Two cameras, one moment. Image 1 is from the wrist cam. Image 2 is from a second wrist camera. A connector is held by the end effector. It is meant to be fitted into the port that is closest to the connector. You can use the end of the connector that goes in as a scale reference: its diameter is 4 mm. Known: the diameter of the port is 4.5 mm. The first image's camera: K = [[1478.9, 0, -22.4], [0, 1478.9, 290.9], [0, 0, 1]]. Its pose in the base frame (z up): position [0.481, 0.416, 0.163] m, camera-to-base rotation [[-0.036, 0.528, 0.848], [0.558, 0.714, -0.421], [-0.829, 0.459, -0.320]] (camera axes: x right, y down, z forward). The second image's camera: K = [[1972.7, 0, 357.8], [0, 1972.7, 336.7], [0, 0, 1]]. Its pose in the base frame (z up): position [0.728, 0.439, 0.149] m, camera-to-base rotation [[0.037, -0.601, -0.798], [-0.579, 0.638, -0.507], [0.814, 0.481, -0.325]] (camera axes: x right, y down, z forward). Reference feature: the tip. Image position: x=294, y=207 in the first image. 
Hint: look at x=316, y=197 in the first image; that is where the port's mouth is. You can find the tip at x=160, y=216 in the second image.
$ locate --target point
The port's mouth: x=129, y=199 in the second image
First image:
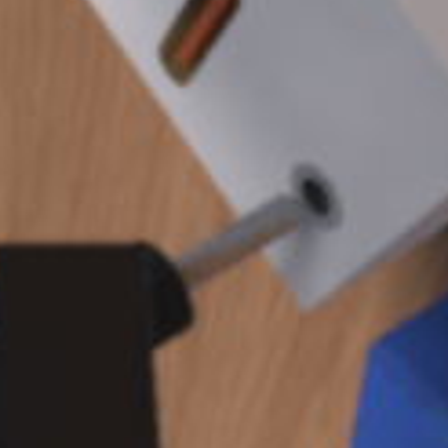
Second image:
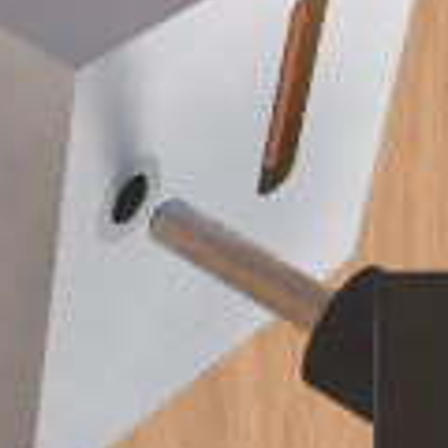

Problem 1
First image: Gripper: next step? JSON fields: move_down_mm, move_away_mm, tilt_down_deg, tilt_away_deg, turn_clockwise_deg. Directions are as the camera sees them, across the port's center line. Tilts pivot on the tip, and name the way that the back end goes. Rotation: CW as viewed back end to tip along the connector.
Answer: {"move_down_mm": 0.2, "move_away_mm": 0.0, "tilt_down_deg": 0, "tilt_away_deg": 0, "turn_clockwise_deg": 0}
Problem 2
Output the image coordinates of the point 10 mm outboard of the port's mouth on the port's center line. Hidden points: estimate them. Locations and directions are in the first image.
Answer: x=243, y=238
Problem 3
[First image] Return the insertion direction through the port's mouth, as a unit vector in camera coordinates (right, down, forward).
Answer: [0.83, -0.46, 0.32]
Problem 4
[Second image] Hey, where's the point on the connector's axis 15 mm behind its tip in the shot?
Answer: x=311, y=307
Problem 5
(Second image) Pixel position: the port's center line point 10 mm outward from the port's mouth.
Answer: x=228, y=257
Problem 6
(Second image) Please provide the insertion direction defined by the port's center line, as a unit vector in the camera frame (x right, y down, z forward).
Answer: [-0.81, -0.48, 0.32]
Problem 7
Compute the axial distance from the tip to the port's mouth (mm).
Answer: 3
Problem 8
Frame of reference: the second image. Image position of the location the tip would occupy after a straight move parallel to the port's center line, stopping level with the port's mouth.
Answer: x=130, y=198
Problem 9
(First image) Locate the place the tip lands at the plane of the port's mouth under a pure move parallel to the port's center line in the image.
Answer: x=315, y=195
